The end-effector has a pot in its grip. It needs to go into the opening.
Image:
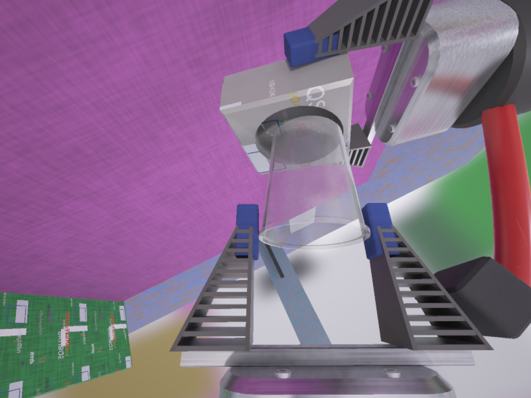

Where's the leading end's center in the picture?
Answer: (306, 140)
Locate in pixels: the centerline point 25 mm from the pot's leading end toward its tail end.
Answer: (308, 177)
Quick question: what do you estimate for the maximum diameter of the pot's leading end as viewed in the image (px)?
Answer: 70
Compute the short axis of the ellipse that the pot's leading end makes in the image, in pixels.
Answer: 43
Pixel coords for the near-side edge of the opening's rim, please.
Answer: (294, 106)
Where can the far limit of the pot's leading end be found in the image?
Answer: (307, 159)
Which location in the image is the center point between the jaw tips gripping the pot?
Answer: (310, 208)
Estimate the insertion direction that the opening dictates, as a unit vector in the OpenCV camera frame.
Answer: [0.00, -0.90, 0.43]
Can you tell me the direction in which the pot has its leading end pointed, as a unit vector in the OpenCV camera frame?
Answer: [0.03, -0.91, 0.40]
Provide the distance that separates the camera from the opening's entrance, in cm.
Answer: 14.4 cm
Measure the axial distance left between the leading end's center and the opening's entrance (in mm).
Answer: 2.0
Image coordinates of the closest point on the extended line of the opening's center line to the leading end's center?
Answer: (298, 142)
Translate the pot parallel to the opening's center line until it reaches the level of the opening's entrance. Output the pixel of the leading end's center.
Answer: (306, 137)
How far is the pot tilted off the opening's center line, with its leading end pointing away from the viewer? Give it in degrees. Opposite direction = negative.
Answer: -1
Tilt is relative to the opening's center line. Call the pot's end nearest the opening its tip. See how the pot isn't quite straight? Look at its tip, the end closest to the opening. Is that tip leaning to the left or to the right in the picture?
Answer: Right
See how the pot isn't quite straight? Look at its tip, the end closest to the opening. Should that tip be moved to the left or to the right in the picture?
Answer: Left
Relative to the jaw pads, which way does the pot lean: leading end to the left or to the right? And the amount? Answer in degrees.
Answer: 2° right
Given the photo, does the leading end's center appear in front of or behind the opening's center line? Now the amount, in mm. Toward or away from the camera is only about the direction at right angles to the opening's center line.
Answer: 1.1 mm in front
